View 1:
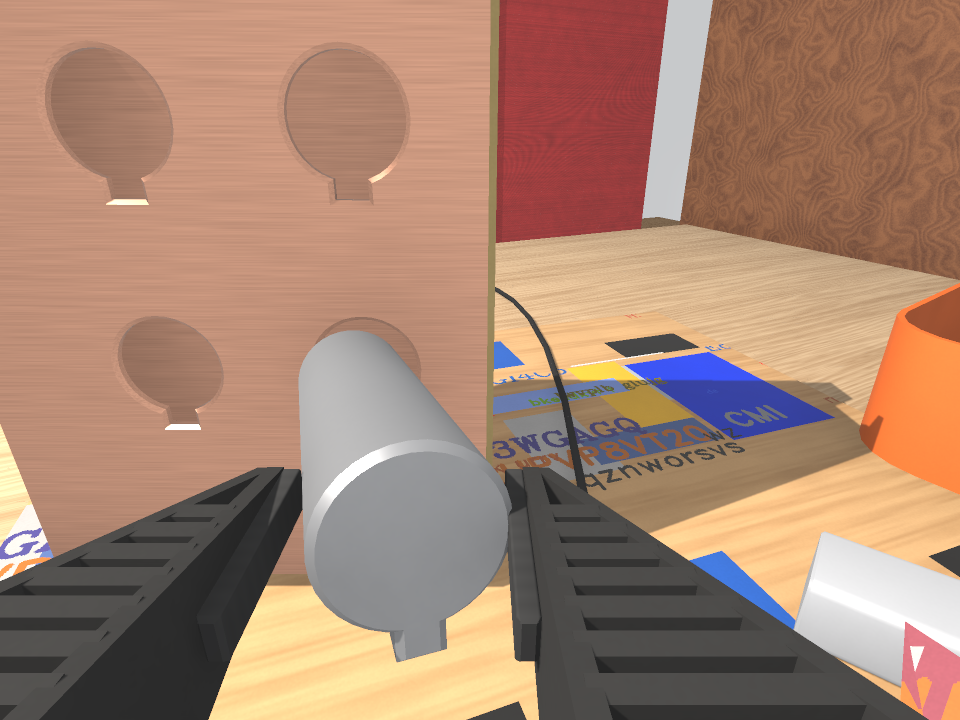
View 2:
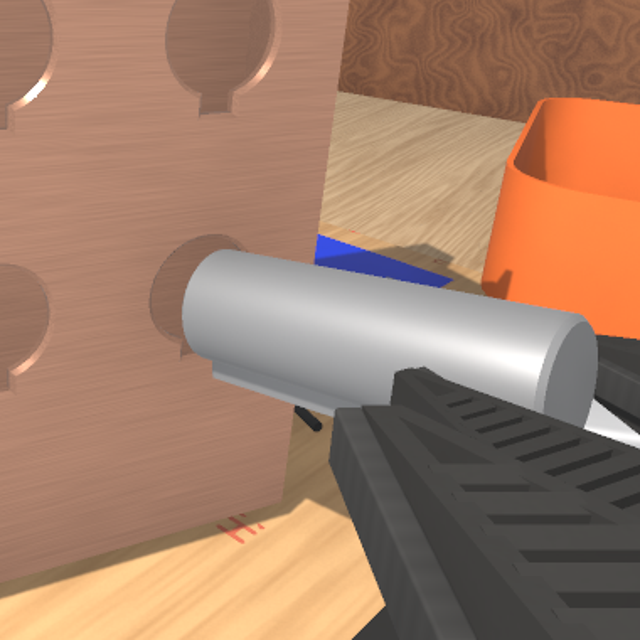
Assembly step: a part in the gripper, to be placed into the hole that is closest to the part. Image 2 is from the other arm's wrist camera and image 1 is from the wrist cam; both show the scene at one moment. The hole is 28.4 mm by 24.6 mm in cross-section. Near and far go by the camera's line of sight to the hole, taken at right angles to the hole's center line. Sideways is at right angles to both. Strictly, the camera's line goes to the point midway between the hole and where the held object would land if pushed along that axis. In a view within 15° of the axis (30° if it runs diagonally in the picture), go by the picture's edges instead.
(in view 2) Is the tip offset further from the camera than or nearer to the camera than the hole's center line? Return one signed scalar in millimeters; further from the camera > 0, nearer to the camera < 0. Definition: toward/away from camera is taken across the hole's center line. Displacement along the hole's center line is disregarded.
-1.7

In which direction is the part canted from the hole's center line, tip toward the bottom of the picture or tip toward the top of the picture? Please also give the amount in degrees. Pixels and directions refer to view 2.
down, 19°

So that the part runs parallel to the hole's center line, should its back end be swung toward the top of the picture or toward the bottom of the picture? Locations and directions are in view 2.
down

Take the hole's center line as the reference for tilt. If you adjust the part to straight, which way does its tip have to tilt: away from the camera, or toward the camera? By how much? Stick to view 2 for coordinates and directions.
Away from the camera, 8 degrees

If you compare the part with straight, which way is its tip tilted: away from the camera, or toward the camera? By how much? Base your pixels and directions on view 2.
Toward the camera, 8 degrees

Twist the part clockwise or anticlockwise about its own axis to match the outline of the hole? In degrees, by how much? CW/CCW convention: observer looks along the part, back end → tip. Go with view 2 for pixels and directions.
0°

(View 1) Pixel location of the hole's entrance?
(366, 369)

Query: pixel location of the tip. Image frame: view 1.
(352, 380)

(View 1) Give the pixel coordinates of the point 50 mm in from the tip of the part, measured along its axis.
(387, 470)

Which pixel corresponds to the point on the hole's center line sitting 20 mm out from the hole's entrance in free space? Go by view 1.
(347, 409)

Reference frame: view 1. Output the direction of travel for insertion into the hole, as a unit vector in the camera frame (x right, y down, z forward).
[0.00, -0.40, 0.92]

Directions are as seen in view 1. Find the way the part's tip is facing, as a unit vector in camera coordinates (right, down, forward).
[-0.32, -0.22, 0.92]

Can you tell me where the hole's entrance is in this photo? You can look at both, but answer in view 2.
(203, 290)

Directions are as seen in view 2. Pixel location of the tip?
(216, 303)

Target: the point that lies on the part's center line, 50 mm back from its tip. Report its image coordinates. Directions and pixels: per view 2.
(446, 360)

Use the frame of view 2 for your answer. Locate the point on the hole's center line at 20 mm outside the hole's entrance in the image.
(254, 331)

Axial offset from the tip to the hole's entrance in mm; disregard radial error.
7.9 mm

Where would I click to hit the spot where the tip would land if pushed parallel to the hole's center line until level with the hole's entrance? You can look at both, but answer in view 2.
(197, 288)

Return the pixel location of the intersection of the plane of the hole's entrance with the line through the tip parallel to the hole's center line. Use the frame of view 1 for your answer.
(359, 366)

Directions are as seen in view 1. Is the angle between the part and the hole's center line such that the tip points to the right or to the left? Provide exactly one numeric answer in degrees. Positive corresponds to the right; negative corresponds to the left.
-12
